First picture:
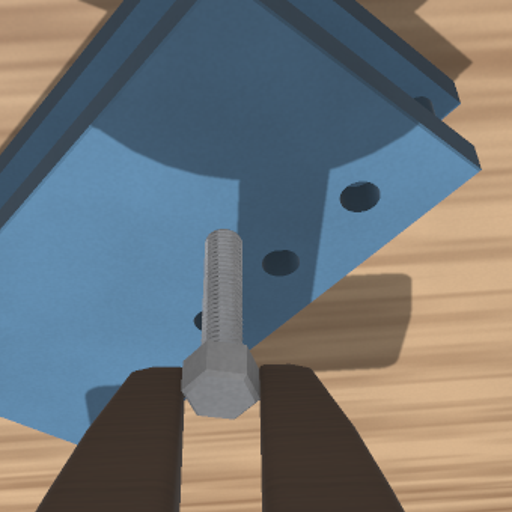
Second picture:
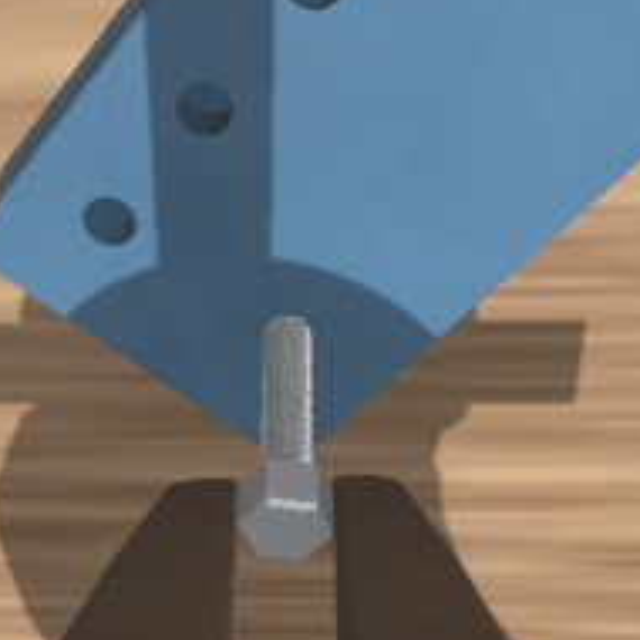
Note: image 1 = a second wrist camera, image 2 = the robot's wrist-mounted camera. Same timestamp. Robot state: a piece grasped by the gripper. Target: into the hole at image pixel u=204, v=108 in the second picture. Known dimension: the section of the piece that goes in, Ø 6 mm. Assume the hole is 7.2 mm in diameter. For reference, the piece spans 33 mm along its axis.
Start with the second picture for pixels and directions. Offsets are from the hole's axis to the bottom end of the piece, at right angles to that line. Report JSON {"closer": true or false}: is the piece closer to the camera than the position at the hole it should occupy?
{"closer": false}
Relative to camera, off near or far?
Far
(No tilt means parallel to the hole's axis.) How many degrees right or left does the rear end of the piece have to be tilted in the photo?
4° left.
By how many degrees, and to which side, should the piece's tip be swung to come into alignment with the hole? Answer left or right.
4 degrees, right
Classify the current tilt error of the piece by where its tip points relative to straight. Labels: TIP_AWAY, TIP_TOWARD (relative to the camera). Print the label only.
TIP_TOWARD
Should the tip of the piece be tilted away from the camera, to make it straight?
Yes
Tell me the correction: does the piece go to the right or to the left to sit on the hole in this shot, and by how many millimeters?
To the left, 14.9 millimeters
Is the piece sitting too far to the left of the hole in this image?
No
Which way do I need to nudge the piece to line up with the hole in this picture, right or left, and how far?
Left, 14.9 mm
